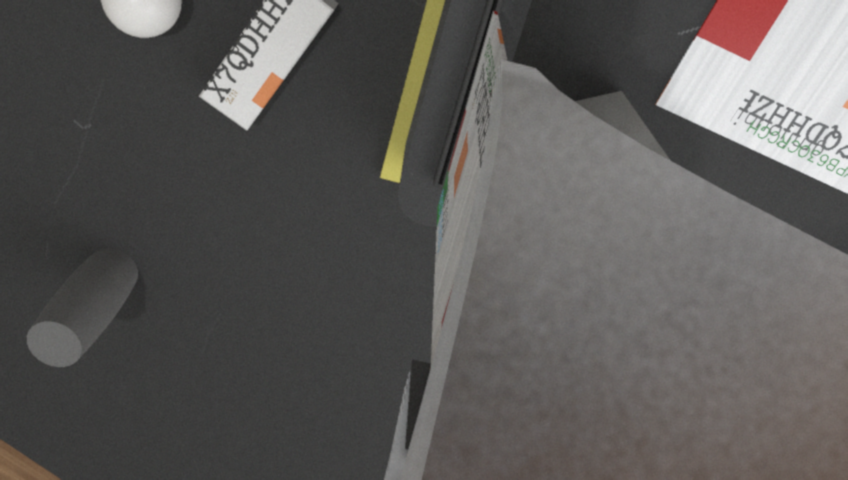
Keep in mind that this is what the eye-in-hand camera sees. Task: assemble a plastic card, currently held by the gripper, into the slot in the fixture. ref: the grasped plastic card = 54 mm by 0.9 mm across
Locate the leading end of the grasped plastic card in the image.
(465, 115)

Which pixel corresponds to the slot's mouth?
(467, 95)

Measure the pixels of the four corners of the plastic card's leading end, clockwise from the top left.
(491, 16), (495, 17), (442, 203), (438, 202)

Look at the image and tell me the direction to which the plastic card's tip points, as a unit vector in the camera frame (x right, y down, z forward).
[0.03, -0.48, 0.88]

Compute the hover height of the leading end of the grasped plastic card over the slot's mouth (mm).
15.0 mm

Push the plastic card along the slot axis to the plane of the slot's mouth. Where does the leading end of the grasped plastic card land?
(464, 98)

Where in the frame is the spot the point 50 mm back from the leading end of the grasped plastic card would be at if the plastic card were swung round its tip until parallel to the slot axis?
(470, 191)

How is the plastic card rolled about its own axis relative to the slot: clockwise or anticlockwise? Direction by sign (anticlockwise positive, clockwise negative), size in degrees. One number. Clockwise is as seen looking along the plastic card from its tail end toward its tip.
1

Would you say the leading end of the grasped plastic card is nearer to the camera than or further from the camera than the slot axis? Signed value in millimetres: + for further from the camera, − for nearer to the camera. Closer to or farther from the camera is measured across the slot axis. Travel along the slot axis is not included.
0.9

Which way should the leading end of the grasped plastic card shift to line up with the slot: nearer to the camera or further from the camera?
nearer

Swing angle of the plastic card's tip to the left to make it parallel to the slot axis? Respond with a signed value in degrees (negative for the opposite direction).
0

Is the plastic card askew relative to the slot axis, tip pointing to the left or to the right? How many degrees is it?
0°

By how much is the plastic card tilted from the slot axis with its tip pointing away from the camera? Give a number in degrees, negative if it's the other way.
-2

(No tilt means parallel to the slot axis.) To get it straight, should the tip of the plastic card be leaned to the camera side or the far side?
Lean it 2° to the far side.
